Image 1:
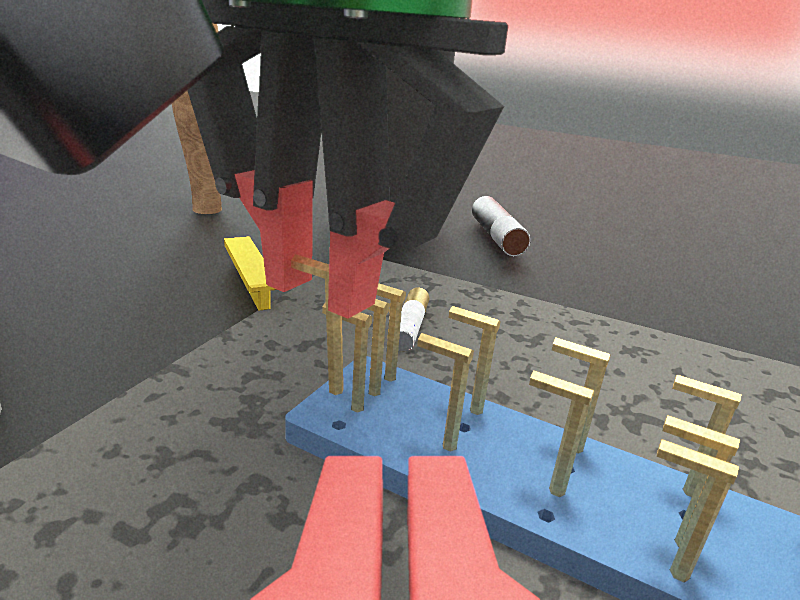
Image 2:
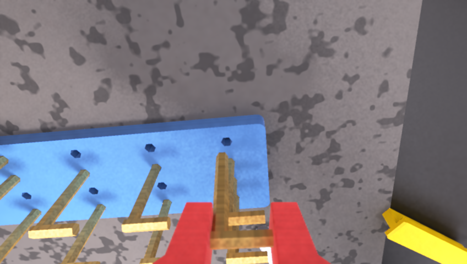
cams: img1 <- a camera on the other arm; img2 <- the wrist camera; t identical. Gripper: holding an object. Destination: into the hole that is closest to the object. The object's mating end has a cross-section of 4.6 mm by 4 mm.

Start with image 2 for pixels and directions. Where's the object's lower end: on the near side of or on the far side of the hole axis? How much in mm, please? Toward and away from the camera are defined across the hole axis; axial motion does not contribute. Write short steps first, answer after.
Image 2: tip at (222, 156), hole at (226, 141)
Image 1: tip at (336, 391), hole at (338, 425)
Let g be the gap along the axis, d the offset away from image 2's camera, and s the offset to the right in image 2
s ≈ -1.2 mm
In image 2 it looks 5.6 mm out along the axis: 0.54 g + 0.84 d + 0.01 s = 5.6
In image 1 it looks 10.0 mm out along the axis: 0.78 g + 0.44 d + 0.44 s = 10.0
Solving: g = 15.3 mm, d = -3.1 mm
So: near side, 3.1 mm
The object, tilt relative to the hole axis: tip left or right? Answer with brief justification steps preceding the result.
Tip at (222, 156)
30 mm back along its center line: (220, 214)
If it were straight, that would be at (215, 217)
The difference has a component of 4.4 px right
At about 3.51 px/mm, that's 4.4 / 3.51 = 1.3 mm
Its tail end leans asin(1.3 / 30) = 2° that way, so its tip points left
So: left
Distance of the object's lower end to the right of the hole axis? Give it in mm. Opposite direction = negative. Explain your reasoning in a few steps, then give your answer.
Tip at (222, 156), hole at (226, 141)
Gap along the axis ≈ 15.0 mm
Pushed straight in, it lands at (224, 135)
Its miss has a component of 2.8 px left
Scale that way ≈ 2.32 px/mm
Offset = 2.8 / 2.32 = 1.2 mm
So: -1.2
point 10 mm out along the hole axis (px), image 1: (339, 399)
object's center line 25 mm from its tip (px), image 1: (334, 318)
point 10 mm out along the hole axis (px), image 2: (225, 155)
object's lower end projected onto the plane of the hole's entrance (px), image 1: (335, 430)
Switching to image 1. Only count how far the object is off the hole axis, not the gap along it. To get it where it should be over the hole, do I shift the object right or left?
right
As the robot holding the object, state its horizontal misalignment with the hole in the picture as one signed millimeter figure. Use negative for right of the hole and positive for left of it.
+1.2 mm
